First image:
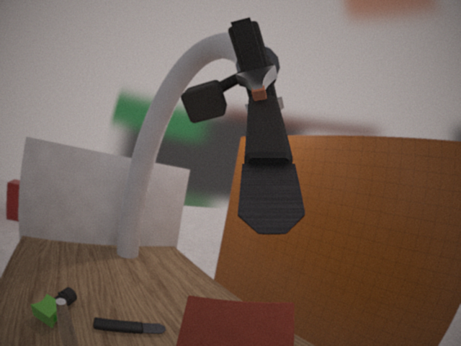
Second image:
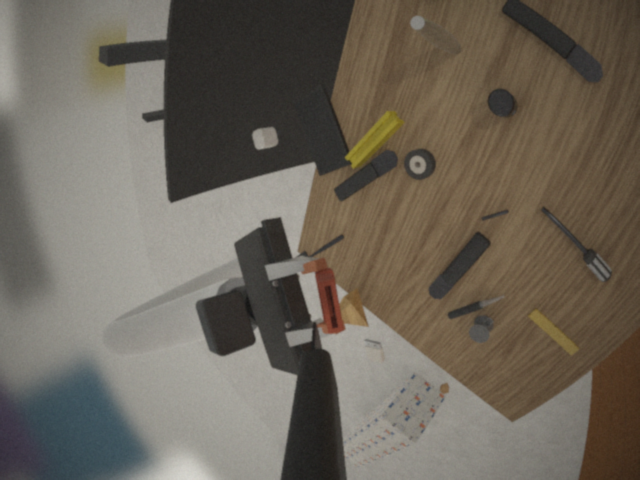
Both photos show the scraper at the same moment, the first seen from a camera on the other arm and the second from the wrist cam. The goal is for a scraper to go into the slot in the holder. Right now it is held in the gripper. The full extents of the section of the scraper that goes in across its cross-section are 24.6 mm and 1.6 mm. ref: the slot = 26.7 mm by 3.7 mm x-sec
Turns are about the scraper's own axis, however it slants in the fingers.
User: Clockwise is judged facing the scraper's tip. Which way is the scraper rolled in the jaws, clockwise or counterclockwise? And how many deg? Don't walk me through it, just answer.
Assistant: 12° clockwise

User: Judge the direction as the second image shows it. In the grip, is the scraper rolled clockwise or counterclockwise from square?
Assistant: counterclockwise
